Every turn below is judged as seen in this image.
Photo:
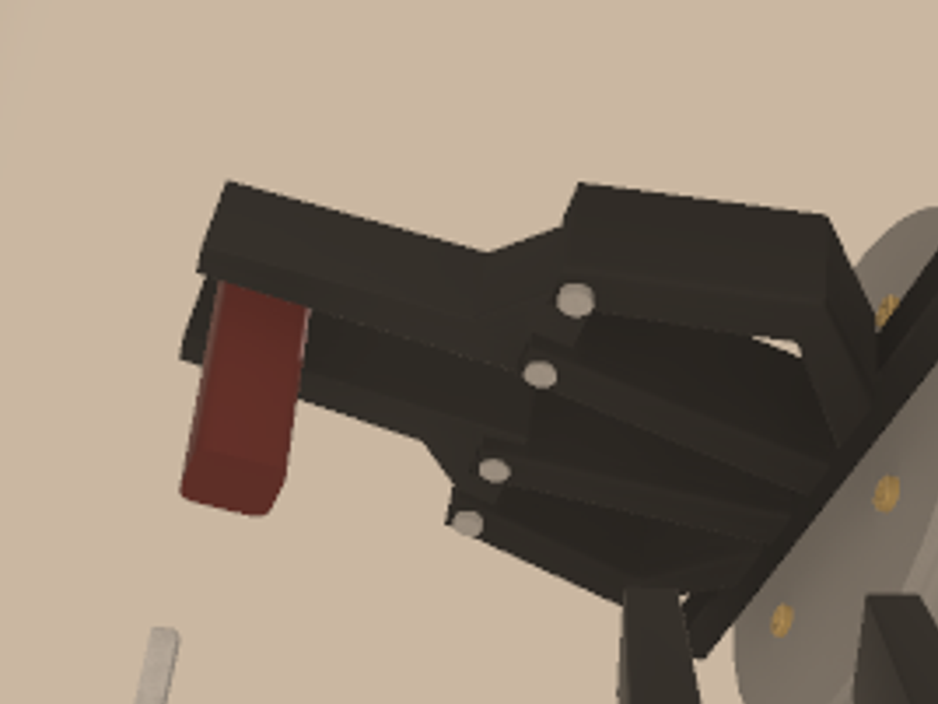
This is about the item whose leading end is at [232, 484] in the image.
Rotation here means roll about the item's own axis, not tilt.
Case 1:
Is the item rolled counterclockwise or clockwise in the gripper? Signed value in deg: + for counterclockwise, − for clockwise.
-4.9
